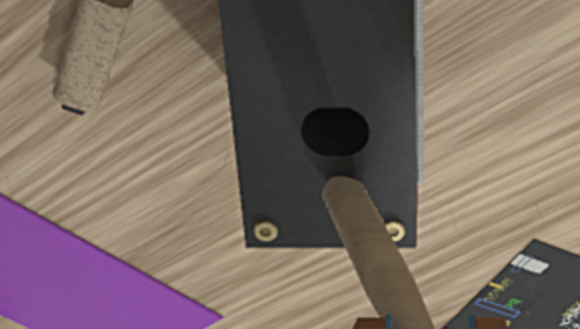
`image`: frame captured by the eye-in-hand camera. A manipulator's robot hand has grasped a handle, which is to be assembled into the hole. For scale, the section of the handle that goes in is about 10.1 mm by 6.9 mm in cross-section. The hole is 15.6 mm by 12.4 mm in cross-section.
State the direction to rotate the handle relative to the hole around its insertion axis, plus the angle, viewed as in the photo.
counterclockwise, 15°
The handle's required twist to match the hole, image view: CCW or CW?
CCW
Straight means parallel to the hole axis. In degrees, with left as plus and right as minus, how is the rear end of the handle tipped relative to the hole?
-18°
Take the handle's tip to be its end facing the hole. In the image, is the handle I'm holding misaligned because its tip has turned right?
No
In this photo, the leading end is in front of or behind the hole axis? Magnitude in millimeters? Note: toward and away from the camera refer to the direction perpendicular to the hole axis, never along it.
Behind, 12.5 mm
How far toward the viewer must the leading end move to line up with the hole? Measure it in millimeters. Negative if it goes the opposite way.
12.5
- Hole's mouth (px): (335, 131)
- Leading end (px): (339, 184)
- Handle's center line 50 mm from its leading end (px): (401, 309)
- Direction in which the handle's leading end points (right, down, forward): [-0.32, -0.45, 0.84]
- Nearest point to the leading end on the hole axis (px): (334, 133)
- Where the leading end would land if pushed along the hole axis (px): (340, 182)
